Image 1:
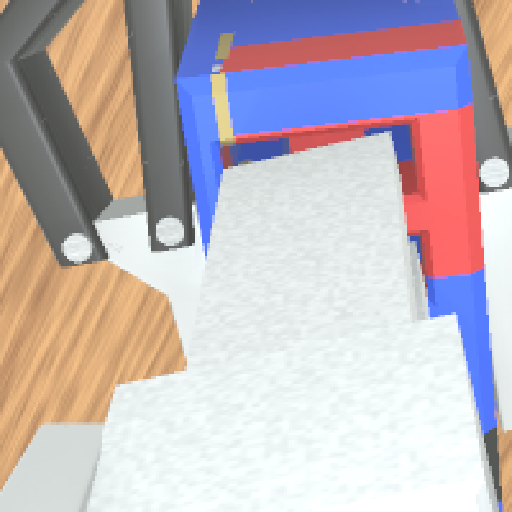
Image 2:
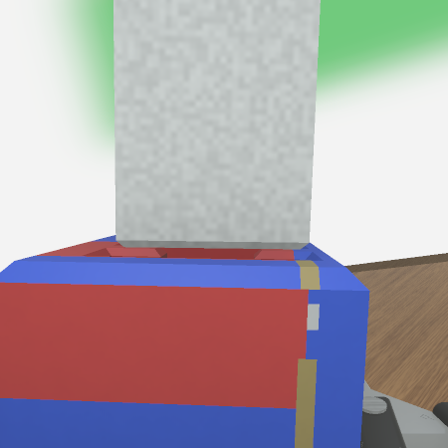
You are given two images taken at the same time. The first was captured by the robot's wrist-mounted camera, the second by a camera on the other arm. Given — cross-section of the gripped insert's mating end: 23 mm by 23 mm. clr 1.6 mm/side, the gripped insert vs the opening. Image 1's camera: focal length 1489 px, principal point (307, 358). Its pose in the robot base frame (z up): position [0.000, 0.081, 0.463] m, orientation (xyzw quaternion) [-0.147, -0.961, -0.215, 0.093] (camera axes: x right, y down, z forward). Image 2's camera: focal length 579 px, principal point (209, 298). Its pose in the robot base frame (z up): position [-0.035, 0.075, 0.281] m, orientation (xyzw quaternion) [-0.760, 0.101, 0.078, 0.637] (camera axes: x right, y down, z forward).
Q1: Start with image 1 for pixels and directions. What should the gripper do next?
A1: Roll the gripped insert 7 degrees clockwise, as seen from its back end. Then slide it straight in.
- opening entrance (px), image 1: (326, 227)
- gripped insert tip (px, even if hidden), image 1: (325, 225)
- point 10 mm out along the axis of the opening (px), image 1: (326, 255)
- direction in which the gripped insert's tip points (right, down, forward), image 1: [0.01, -0.46, 0.89]
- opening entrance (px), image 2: (208, 248)
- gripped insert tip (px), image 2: (208, 241)
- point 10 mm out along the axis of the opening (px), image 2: (209, 175)
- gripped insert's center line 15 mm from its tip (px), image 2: (210, 129)
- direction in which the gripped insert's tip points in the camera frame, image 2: [-0.02, 0.99, 0.17]
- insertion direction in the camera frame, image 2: [-0.01, 0.99, 0.17]
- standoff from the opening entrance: 1.0 mm
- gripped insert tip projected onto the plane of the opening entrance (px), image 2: (208, 248)
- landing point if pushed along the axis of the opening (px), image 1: (325, 223)
